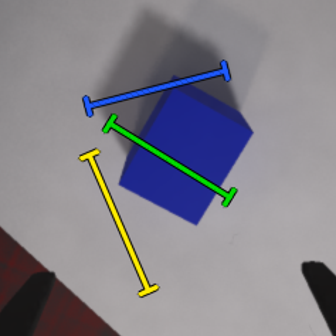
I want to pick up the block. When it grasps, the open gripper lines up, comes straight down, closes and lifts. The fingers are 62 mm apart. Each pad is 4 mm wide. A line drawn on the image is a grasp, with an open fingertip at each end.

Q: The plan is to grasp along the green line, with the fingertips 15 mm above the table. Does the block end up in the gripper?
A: Yes.
